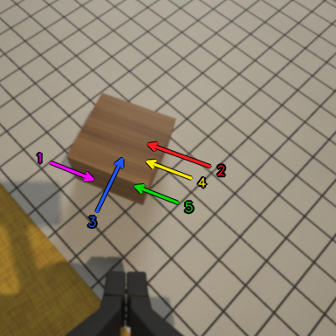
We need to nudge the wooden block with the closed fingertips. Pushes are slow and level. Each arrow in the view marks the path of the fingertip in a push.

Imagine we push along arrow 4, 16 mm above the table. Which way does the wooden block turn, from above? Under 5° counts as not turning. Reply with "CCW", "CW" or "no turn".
no turn
